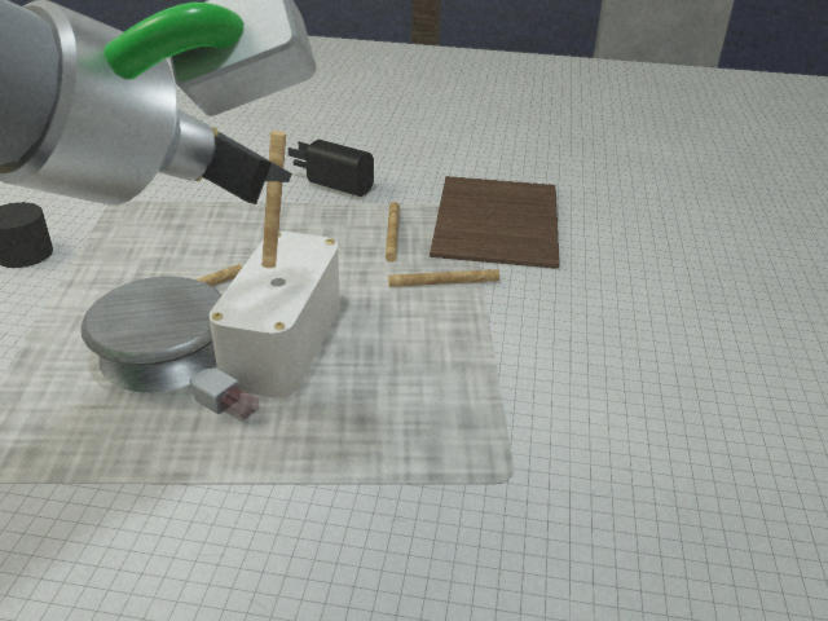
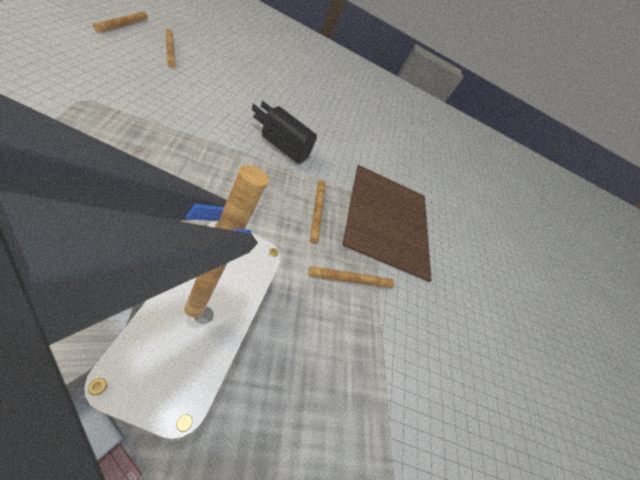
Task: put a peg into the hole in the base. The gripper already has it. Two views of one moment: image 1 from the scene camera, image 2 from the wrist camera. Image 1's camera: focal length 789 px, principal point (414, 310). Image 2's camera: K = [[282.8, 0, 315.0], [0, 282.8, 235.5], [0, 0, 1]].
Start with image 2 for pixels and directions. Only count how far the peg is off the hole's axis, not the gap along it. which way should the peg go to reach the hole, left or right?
right
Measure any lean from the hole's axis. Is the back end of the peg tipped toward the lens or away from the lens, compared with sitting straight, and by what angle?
Away from the lens, 7°
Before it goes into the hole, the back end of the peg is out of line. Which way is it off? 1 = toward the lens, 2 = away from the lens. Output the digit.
2
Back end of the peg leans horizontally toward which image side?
Right
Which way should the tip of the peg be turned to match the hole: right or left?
Right
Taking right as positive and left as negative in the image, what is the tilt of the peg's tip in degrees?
-9°
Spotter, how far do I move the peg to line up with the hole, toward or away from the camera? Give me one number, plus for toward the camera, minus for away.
-2.1 mm
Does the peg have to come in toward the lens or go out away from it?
out
